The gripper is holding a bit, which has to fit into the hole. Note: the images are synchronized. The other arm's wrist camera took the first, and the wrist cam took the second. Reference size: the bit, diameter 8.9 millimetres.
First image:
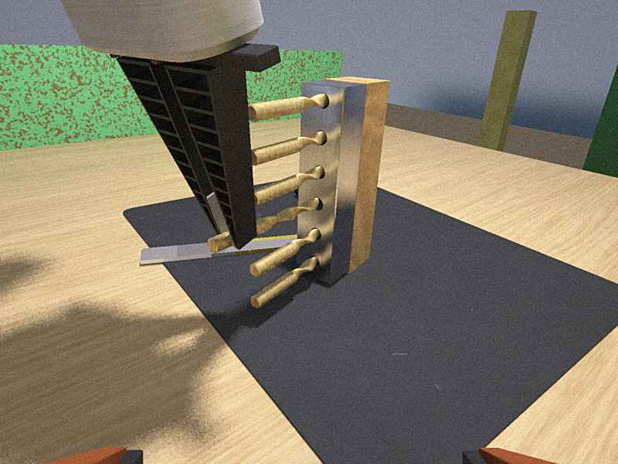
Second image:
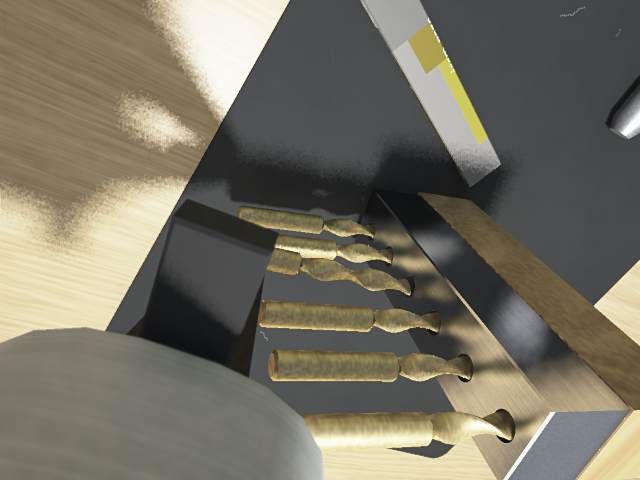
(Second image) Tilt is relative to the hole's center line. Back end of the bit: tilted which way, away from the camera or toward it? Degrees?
Toward the camera, 3°
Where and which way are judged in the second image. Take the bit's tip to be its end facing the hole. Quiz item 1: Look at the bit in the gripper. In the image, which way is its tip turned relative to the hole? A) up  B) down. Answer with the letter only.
B
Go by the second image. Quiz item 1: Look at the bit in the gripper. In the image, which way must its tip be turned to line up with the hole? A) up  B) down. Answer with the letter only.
A
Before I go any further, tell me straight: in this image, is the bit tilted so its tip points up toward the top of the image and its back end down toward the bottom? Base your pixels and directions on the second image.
No
